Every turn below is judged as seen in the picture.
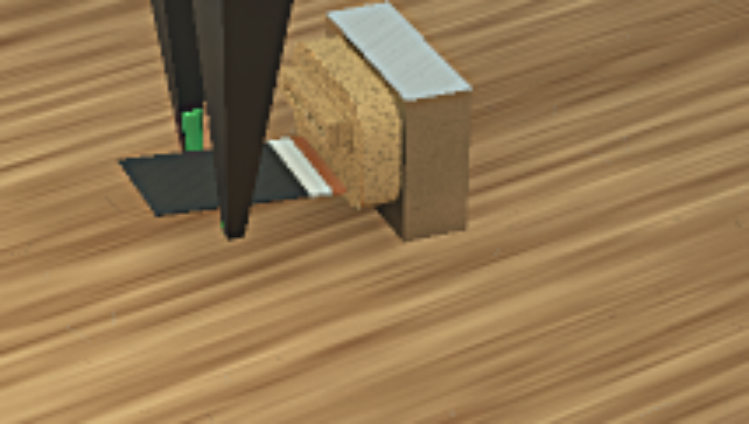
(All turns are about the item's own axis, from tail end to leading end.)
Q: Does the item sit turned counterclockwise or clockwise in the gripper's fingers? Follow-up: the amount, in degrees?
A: counterclockwise, 8°
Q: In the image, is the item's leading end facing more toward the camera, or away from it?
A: away
